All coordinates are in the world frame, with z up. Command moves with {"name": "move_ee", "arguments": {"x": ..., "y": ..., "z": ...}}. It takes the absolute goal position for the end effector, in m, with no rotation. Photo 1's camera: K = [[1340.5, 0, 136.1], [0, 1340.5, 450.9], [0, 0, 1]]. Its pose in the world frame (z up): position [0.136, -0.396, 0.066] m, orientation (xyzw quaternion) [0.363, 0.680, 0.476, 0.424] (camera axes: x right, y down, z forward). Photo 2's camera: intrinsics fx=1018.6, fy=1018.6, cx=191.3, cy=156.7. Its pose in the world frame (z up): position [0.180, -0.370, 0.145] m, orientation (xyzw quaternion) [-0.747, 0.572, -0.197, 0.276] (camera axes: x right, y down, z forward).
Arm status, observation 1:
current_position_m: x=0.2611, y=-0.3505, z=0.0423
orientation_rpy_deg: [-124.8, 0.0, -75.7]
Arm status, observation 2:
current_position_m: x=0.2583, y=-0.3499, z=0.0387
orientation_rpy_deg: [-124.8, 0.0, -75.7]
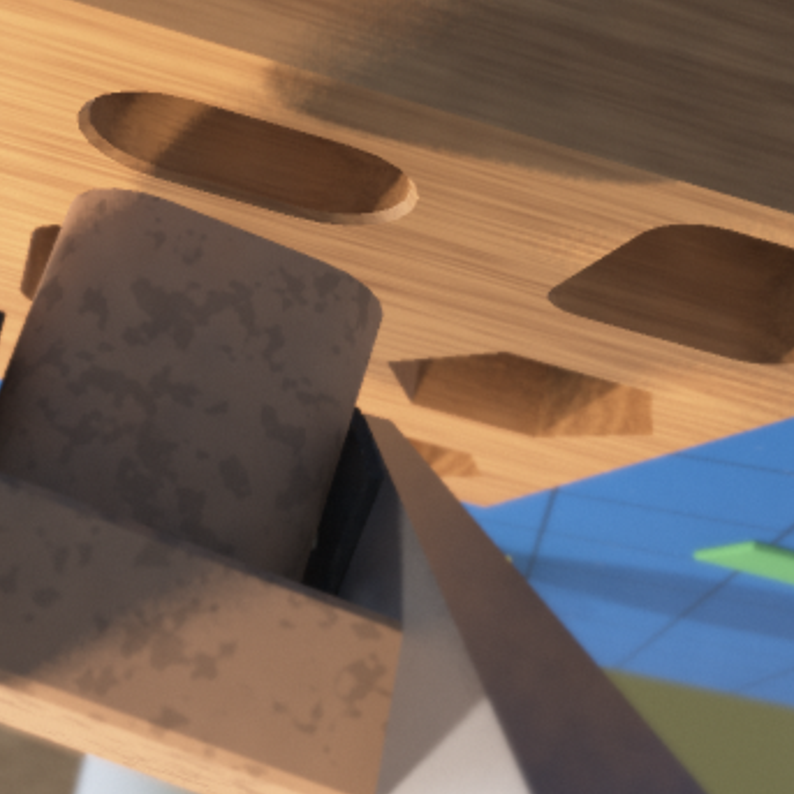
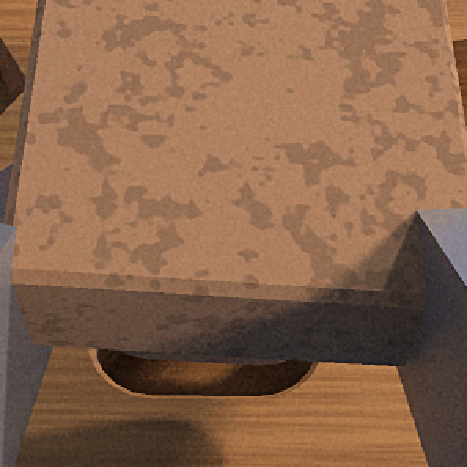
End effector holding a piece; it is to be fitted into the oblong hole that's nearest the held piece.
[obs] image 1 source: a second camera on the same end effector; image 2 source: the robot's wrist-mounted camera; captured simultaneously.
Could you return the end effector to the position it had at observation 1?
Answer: {"name": "move_ee", "arguments": {"x": 0.2611, "y": -0.3505, "z": 0.0423}}
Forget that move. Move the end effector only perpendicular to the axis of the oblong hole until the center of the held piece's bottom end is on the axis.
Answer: {"name": "move_ee", "arguments": {"x": 0.2597, "y": -0.3496, "z": 0.0387}}
